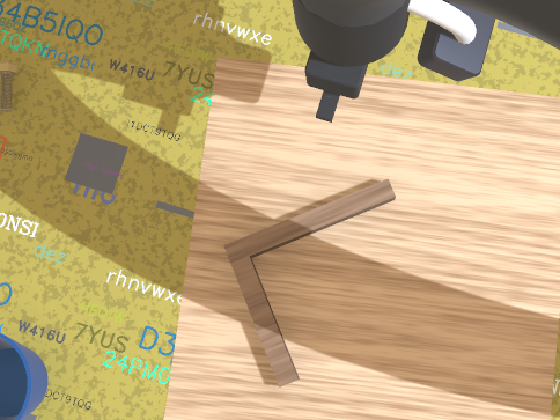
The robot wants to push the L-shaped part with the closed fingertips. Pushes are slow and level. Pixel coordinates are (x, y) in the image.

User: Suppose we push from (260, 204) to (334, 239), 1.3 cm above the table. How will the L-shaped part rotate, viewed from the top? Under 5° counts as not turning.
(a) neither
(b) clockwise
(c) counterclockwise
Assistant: b

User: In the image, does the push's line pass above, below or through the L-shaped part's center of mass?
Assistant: Above it

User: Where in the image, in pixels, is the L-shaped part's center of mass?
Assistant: (291, 264)

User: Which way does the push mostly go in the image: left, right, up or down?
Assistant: right
